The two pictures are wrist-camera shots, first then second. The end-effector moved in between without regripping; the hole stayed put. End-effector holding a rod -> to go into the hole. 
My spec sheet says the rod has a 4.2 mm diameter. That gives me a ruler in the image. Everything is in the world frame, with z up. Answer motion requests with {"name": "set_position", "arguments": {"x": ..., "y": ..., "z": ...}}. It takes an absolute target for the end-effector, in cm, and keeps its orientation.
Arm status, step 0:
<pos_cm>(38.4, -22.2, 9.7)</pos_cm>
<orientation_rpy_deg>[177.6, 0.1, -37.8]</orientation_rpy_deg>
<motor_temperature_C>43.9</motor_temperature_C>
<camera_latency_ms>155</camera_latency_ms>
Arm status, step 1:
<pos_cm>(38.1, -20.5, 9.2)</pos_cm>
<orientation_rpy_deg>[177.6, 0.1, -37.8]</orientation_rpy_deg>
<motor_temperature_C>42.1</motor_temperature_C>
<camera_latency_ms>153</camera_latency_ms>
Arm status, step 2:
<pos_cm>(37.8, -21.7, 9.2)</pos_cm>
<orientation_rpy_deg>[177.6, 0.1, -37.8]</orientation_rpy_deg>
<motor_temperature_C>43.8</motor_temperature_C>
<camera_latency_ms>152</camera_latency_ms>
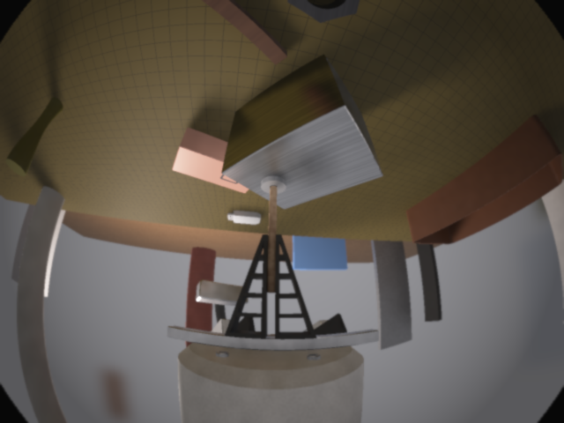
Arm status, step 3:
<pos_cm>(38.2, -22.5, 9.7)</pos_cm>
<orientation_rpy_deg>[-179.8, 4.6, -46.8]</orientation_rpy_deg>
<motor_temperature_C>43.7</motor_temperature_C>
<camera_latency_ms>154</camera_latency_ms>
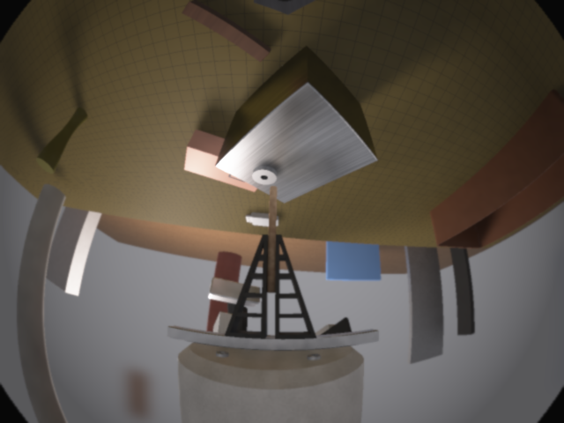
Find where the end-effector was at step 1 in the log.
(38.1, -20.5, 9.2)

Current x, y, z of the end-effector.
(38.2, -22.5, 9.7)
